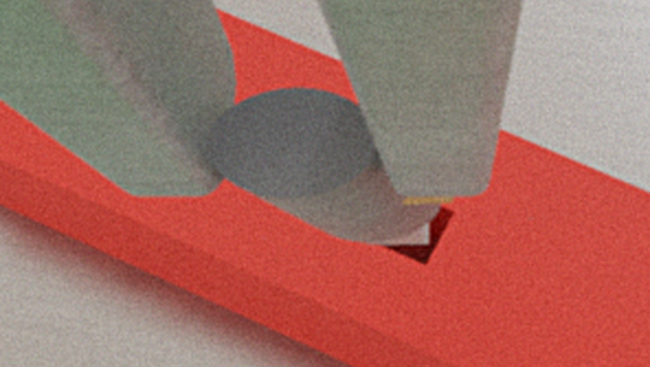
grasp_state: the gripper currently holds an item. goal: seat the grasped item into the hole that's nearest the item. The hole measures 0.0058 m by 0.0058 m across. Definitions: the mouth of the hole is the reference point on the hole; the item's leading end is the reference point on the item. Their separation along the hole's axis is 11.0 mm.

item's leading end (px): (400, 214)
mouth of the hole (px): (412, 226)
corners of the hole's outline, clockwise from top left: (399, 187), (455, 211), (426, 265), (369, 240)
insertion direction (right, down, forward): [0.00, 0.39, 0.92]
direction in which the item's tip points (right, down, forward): [0.09, 0.17, 0.98]
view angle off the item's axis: 15°
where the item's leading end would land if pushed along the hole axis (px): (414, 259)
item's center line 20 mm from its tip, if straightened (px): (367, 114)

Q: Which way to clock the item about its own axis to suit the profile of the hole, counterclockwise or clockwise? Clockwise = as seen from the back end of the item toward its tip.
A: clockwise

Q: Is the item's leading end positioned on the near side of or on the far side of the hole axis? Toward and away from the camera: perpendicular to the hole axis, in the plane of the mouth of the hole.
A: near side

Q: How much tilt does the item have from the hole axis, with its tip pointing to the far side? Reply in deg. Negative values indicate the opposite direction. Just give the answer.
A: +11

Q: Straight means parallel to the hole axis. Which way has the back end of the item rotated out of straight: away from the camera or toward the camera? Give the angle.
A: Toward the camera, 11°

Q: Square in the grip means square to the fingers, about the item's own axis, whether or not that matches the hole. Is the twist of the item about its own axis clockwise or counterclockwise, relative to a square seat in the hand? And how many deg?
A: 1° counterclockwise

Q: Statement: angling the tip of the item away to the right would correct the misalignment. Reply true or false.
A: false

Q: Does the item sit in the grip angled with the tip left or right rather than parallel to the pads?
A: right
